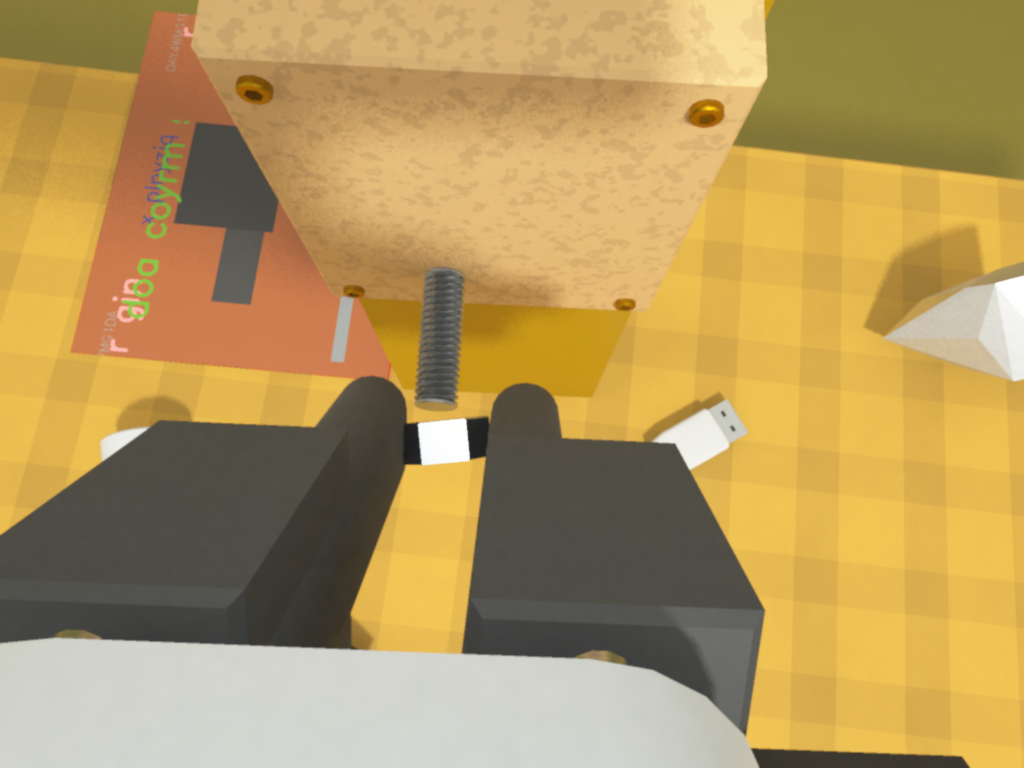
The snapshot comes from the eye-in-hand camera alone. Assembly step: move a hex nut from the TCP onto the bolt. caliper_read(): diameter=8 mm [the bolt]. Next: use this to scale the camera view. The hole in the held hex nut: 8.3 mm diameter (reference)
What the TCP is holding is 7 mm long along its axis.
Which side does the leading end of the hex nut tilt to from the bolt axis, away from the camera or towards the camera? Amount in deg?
towards, 12°
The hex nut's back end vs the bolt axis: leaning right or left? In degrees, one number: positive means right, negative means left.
9
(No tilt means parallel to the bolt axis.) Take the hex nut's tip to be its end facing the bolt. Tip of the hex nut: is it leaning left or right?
Left.
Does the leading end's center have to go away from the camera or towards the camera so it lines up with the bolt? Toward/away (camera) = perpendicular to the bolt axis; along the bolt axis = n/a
away
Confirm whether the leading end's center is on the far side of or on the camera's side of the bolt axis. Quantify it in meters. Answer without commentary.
camera's side, 0.0075 m
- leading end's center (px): (444, 419)
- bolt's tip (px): (435, 406)
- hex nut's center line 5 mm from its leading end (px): (447, 449)
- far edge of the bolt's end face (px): (435, 411)
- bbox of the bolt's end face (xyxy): [413, 401, 457, 411]
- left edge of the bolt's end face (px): (413, 405)
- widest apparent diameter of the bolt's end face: 44 px
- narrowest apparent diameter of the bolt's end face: 10 px
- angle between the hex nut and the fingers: 72°
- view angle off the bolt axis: 77°
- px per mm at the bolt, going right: 5.7
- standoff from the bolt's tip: 0.0038 m
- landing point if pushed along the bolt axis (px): (445, 397)
